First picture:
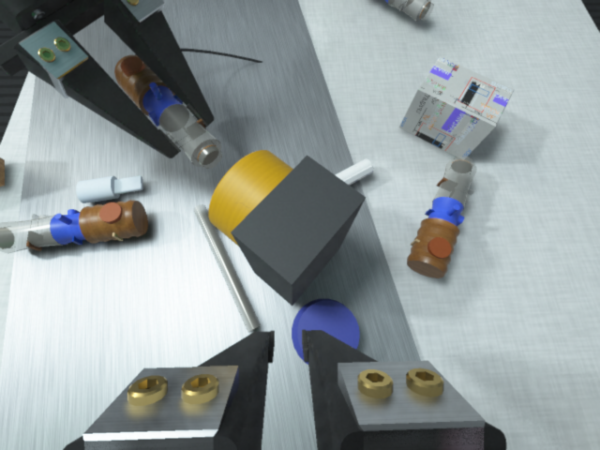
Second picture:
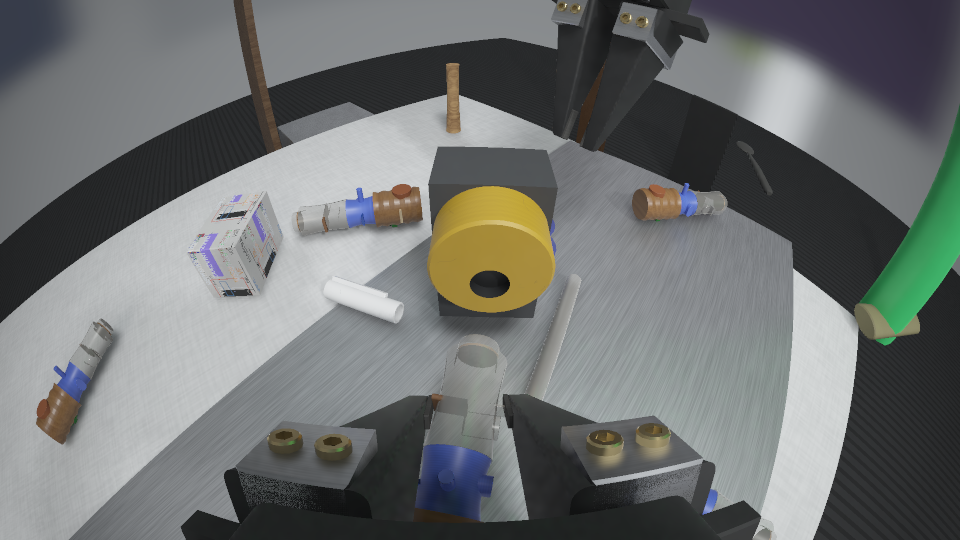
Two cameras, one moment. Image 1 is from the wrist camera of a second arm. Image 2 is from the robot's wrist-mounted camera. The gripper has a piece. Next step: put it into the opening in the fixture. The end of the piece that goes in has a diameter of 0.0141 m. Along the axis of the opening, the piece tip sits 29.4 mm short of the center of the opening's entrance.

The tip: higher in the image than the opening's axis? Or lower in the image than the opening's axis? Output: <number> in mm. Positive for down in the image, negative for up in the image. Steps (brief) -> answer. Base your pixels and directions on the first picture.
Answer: Tip at [212, 159], opening at [244, 193]
Gap along the axis ≈ 29.4 mm
Pushed straight in, it lands at [249, 188]
Its miss has a component of 6.4 px up in the image
Scale that way ≈ 1.77 px/mm
Offset = 6.4 / 1.77 = 3.6 mm
So: -3.6

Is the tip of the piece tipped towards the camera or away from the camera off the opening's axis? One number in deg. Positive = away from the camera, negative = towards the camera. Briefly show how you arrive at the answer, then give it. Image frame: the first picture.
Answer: Tip at [212, 159]
50 mm back along its center line: [166, 108]
If it were straight, that would be at [156, 115]
The difference has a component of 2.7 px away from the camera
At about 1.28 px/mm, that's 2.7 / 1.28 = 2.1 mm
Its tail end leans asin(2.1 / 50) = 2° that way, so its tip points towards the camera
So: -2

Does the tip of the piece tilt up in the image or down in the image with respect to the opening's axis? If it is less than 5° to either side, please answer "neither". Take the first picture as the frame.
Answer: down

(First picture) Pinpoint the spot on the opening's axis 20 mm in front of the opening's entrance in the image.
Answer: [219, 173]

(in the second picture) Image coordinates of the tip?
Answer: [479, 345]

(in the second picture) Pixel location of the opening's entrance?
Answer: [489, 284]

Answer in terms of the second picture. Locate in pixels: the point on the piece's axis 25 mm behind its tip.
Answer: [466, 411]

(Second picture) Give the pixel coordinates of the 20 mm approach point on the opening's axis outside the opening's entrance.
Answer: [489, 325]

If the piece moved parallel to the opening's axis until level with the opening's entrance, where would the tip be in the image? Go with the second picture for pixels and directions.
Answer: [480, 283]

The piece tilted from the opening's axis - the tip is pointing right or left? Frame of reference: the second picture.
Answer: right

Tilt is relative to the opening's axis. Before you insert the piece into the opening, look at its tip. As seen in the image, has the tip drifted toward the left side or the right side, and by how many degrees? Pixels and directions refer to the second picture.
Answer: The right side, 8 degrees
